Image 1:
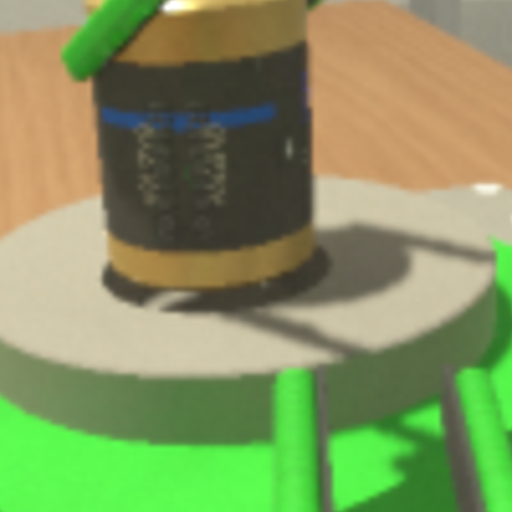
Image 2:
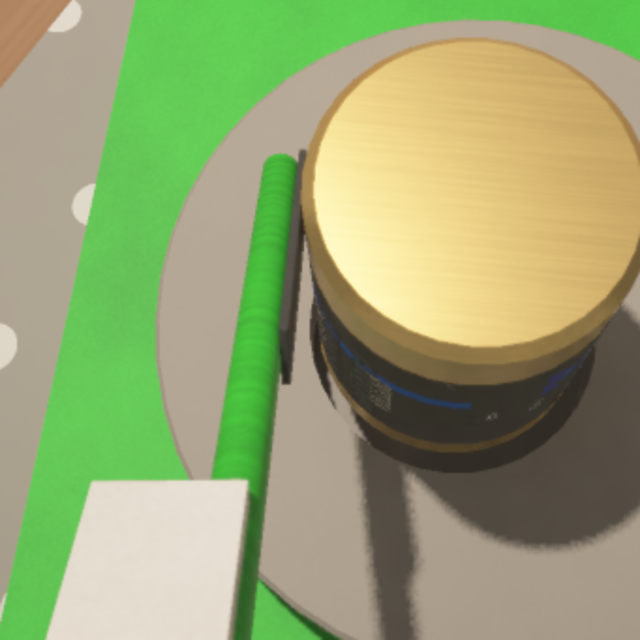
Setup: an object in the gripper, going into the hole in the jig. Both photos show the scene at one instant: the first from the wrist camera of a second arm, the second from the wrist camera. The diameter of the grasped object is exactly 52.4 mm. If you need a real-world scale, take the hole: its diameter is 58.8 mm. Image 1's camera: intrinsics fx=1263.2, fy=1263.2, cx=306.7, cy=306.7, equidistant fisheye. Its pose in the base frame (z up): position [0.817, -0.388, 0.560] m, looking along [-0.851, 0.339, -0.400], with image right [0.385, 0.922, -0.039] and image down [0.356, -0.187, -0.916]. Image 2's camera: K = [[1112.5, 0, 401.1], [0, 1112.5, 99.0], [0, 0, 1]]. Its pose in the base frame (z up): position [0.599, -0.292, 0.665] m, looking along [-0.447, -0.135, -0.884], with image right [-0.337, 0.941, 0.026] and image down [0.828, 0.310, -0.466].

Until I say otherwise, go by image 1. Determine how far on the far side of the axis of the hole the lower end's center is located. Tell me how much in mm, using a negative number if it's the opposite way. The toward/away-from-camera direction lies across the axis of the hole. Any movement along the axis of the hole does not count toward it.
-1

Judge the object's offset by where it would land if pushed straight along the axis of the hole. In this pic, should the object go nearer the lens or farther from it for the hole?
Farther

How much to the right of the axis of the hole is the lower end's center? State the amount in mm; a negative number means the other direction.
-1

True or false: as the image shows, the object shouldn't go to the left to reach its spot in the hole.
True
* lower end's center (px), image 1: (212, 254)
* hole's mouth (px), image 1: (216, 266)
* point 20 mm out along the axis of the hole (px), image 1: (210, 192)
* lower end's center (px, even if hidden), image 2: (449, 320)
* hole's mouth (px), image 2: (453, 323)
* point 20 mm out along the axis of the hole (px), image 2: (460, 293)
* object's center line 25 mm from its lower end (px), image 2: (458, 280)
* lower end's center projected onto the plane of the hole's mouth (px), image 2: (447, 325)
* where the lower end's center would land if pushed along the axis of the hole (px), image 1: (213, 268)
